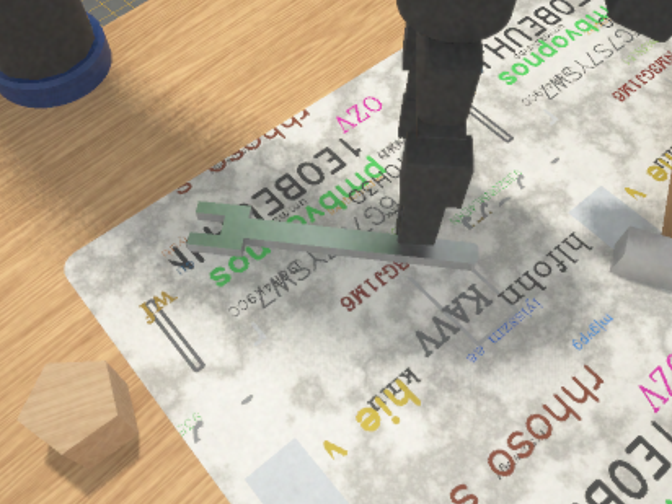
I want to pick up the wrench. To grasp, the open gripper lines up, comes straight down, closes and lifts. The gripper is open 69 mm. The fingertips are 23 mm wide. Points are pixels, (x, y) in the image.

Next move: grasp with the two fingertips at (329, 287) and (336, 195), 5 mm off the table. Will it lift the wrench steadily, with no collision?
Yes
